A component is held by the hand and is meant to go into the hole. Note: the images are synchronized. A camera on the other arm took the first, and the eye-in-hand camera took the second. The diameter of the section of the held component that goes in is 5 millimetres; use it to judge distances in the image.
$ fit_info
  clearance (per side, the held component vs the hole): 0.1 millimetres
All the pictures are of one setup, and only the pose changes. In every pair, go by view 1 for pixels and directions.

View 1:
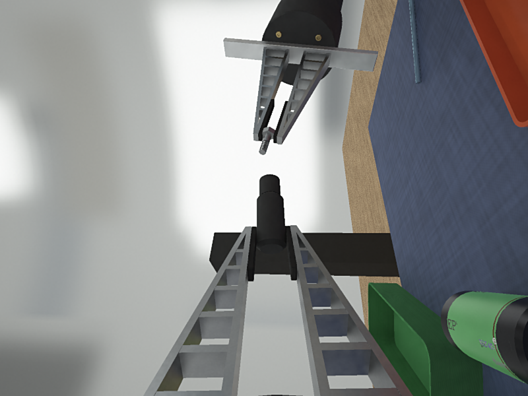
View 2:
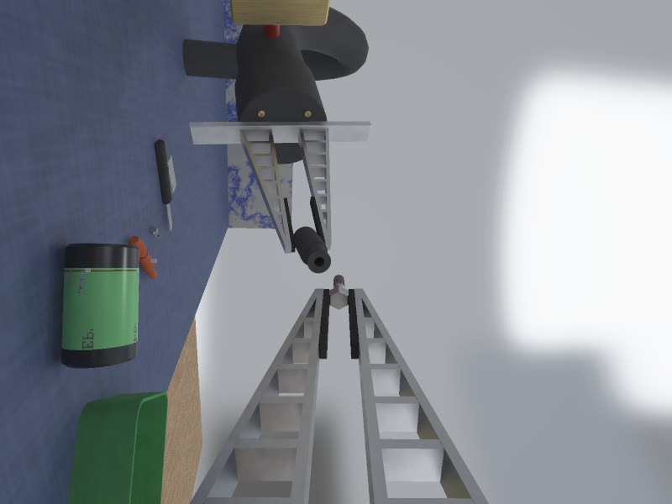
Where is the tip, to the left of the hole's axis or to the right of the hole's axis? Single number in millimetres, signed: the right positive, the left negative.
-4.2
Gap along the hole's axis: 23.6 mm

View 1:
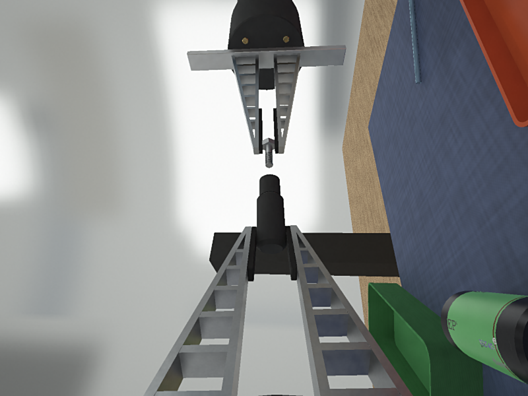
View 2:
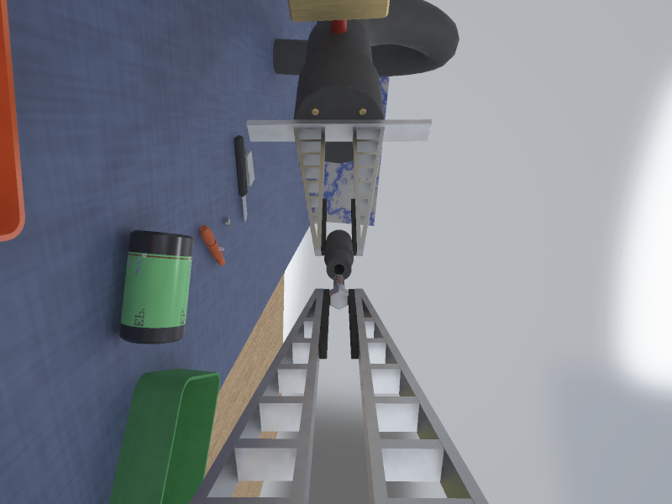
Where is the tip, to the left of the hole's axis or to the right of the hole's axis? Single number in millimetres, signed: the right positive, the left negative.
0.0
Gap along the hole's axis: 12.0 mm
